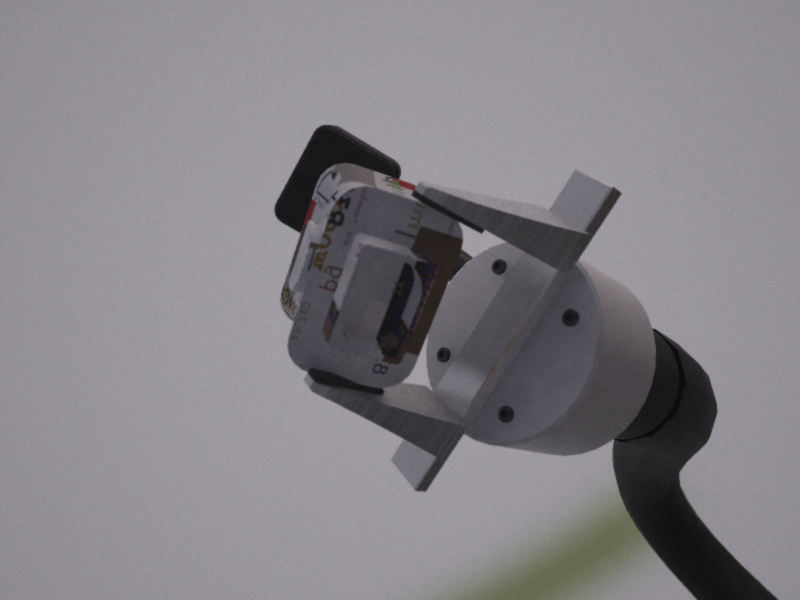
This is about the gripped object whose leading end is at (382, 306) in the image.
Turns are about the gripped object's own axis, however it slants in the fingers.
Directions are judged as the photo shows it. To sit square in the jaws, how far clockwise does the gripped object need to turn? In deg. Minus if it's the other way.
+11
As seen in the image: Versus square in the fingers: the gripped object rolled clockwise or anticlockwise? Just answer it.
anticlockwise
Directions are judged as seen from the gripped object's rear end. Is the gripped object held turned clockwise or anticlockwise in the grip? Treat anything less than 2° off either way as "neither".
clockwise
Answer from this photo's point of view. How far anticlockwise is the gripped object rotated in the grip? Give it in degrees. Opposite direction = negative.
+11
